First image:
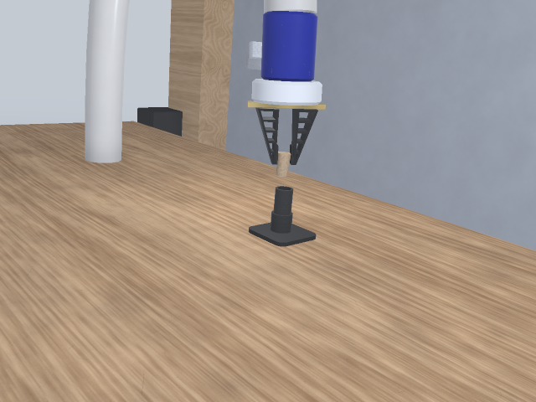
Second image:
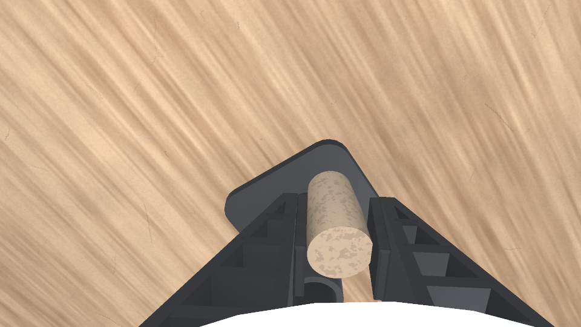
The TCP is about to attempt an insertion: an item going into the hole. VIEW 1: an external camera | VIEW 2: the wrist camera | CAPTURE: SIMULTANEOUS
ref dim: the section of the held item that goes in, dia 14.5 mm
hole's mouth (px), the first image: (284, 188)
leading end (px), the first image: (281, 175)
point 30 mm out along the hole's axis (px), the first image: (286, 161)
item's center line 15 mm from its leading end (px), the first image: (283, 162)
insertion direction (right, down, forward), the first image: [-0.08, 0.96, 0.28]
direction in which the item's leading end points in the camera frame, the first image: [-0.12, 0.95, 0.30]
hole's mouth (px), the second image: (313, 299)
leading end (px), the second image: (329, 189)
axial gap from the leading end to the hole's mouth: 3.8 mm
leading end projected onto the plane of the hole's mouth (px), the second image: (328, 182)
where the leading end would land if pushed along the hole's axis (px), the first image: (281, 178)

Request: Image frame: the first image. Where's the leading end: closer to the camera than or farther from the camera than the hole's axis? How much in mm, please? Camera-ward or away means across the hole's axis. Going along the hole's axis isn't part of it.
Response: 44.1 mm farther

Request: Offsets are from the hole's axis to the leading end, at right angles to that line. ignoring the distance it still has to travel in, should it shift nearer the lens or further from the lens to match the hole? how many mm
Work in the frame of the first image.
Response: nearer the lens, 44.1 mm

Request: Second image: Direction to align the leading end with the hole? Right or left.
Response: left

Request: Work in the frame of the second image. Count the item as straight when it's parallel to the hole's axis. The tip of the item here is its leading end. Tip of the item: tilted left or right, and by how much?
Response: Left by 2.2°
